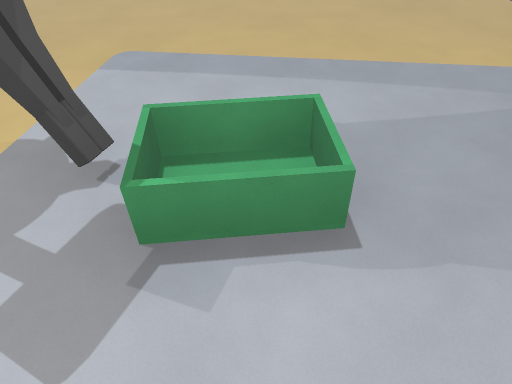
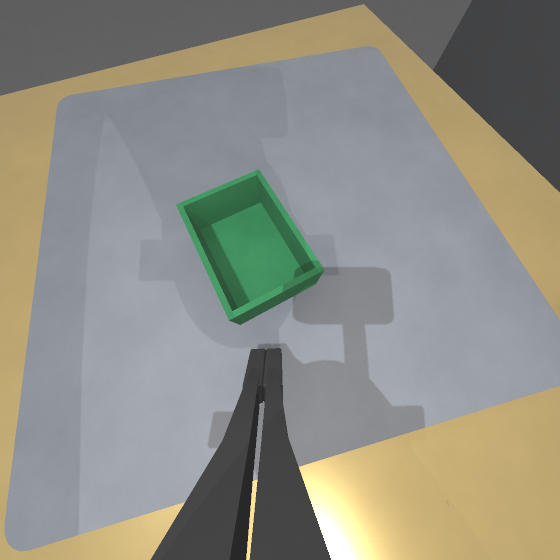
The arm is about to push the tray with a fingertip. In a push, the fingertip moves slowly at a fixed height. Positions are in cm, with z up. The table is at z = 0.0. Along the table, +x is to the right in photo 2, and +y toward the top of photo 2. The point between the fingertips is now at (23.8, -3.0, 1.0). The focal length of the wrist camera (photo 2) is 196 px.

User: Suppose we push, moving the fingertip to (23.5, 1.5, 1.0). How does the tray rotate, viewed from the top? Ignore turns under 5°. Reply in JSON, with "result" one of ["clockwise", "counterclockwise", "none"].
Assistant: {"result": "none"}

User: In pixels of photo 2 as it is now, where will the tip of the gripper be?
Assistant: (262, 289)

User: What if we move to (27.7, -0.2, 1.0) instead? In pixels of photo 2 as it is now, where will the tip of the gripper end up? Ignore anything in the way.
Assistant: (323, 313)

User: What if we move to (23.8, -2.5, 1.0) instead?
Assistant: (266, 348)
